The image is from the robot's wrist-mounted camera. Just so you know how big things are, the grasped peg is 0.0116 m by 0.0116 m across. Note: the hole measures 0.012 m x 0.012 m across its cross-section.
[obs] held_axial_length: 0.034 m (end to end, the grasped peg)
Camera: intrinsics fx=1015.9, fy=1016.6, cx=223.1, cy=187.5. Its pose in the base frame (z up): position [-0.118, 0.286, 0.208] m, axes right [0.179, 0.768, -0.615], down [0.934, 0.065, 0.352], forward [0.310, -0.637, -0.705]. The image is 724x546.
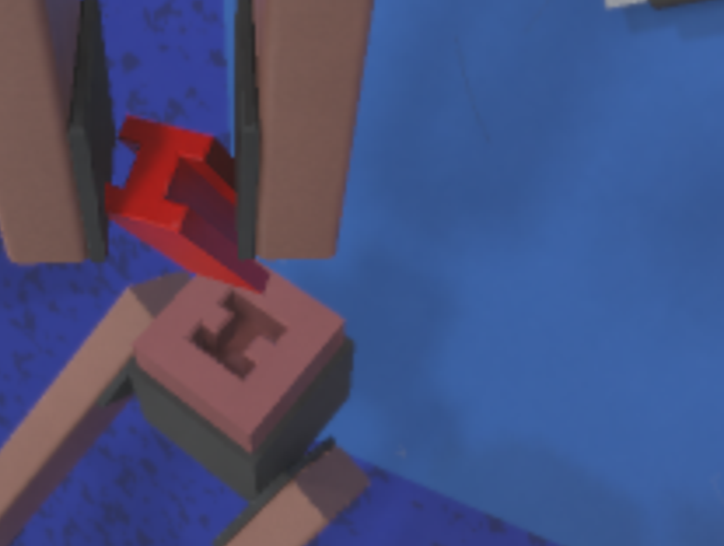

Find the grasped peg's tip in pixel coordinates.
(240, 245)

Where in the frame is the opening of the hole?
(238, 332)

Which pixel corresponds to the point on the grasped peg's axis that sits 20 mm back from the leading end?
(192, 205)

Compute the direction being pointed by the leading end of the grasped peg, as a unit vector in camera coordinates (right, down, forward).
[0.32, 0.30, 0.90]

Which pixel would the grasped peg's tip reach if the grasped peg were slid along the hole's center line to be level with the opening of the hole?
(250, 345)

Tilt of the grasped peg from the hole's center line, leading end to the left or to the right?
Right

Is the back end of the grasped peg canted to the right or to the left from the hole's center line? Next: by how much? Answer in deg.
Left, 16.3 degrees

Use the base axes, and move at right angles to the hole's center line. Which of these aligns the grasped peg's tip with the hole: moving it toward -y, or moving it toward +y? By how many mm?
-y, 2.7 mm

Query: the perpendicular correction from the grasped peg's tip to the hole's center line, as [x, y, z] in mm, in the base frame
[-1.8, -2.7, -0.6]

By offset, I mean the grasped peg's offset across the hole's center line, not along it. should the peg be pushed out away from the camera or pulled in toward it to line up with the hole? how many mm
pushed out away from the camera, 2.7 mm

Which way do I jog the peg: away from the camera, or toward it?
away

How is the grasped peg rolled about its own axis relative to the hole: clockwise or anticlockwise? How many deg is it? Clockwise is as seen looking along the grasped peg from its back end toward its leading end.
Anticlockwise, 15.9 degrees

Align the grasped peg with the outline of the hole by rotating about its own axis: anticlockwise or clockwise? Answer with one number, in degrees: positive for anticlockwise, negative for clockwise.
-15.9

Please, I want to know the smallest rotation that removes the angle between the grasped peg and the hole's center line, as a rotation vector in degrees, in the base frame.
[-11, -18, -2]

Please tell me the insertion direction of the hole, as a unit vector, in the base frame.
[0.79, -0.44, -0.43]

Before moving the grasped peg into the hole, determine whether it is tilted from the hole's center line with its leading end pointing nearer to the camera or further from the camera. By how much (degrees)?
Further, 13.8 degrees

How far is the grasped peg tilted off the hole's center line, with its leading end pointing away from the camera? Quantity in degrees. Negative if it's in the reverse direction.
13.8

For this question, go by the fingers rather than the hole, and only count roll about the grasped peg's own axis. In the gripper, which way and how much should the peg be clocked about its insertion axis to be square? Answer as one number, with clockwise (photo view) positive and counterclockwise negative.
-21.7°
